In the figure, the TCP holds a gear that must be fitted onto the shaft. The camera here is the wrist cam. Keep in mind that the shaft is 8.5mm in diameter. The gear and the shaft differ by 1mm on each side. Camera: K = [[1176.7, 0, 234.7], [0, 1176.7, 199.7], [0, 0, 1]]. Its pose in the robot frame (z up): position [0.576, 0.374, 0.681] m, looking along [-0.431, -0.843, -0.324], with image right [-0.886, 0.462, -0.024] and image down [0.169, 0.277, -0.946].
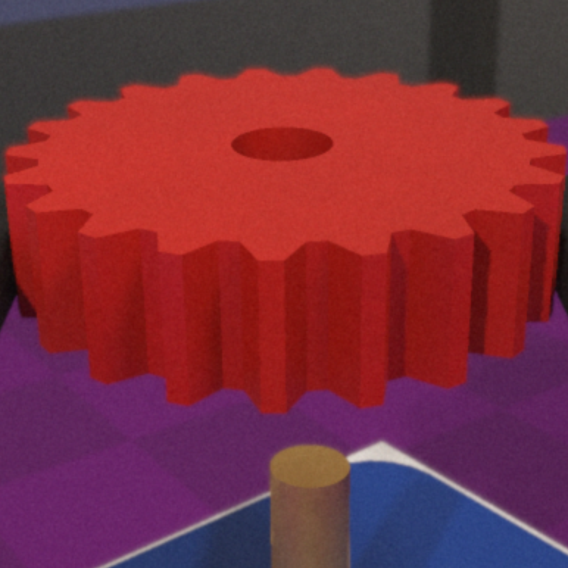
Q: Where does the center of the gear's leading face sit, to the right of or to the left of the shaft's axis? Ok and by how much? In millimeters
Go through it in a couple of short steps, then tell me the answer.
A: Bottom at (283, 270), shaft at (309, 465)
Gap along the axis ≈ 19.5 mm
Pushed straight on, it lands at (285, 431)
Its miss has a component of 24.0 px left
Scale that way ≈ 9.17 px/mm
Offset = 24.0 / 9.17 = 2.6 mm
Answer: left, 2.6 mm
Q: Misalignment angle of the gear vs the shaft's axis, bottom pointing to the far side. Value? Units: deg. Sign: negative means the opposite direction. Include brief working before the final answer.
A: Bottom at (283, 270)
10 mm back along its center line: (282, 182)
If it were straight, that would be at (282, 180)
The difference has a component of 1.7 px to the near side
At about 2.99 px/mm, that's 1.7 / 2.99 = 0.6 mm
Its upper end leans asin(0.6 / 10) = 3° that way, so its bottom points to the far side
Answer: 3
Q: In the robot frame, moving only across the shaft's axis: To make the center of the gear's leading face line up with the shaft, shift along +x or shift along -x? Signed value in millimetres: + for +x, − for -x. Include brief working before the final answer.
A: Move right ≈ 2.6 mm, along [-0.86, 0.50, 0.00]
Move to the far side ≈ -7.2 mm, along [-0.50, -0.86, 0.00]
x: 2.6 × -0.86 + -7.2 × -0.5 = 1.4 mm
Answer: 1.4
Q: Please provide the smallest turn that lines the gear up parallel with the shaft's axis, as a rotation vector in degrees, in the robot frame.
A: [3, -2, 0]
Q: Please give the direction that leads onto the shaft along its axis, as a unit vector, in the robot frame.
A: [0.00, 0.00, -1.00]
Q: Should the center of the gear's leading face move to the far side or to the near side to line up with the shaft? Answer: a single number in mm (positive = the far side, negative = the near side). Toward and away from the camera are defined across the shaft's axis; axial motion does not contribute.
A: -7.2
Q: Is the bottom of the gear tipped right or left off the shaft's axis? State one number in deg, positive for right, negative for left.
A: 0
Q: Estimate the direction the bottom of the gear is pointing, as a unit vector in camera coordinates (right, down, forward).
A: [0.03, 0.93, 0.38]
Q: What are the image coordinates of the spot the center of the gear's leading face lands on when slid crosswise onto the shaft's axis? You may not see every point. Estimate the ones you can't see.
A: (309, 297)
